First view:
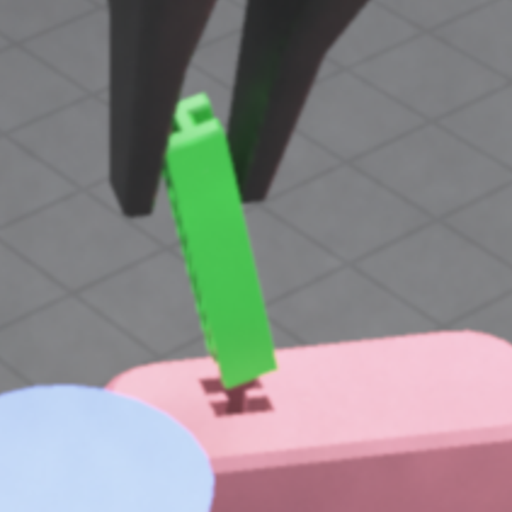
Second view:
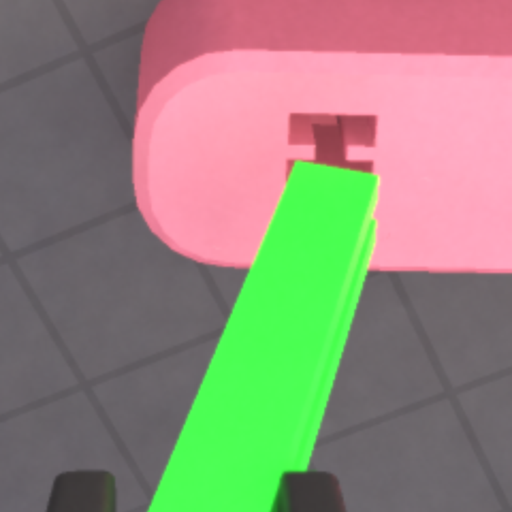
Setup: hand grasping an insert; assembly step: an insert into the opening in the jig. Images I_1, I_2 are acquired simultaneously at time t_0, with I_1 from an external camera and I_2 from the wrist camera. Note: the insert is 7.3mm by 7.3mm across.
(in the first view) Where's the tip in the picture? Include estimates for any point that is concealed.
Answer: (243, 361)
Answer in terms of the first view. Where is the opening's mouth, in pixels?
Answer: (236, 394)
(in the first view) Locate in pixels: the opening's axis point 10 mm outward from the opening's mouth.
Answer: (245, 336)
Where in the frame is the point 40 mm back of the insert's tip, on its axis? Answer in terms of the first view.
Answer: (194, 162)
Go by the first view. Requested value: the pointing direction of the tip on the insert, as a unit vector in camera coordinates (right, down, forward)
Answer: [0.32, 0.60, 0.73]
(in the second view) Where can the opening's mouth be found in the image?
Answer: (330, 153)
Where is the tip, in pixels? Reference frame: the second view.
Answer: (336, 198)
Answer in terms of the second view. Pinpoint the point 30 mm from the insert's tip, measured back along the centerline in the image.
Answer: (241, 463)
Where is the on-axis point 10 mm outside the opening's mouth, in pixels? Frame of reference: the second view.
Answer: (342, 211)
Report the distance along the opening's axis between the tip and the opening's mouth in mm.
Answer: 6.4 mm
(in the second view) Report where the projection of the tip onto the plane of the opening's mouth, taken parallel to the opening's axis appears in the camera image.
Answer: (329, 161)
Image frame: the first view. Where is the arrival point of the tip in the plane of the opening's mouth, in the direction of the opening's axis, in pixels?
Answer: (237, 398)
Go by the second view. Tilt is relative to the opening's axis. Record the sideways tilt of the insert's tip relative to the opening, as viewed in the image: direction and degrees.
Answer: Right, 19°
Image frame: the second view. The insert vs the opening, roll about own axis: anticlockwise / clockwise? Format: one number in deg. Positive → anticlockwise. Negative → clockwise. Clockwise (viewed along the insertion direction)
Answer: 2
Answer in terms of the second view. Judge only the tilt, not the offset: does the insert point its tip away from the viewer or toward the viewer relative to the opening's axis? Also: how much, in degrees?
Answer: toward, 3°
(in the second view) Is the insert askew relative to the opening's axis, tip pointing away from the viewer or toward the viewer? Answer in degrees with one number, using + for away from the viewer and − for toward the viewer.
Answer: -3
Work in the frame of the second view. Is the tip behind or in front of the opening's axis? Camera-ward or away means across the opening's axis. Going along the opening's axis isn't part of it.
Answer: behind
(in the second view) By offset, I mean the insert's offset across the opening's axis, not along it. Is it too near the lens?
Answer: No
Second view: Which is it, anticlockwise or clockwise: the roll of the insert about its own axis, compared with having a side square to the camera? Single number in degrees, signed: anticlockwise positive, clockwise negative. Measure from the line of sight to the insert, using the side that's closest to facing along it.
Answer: 14
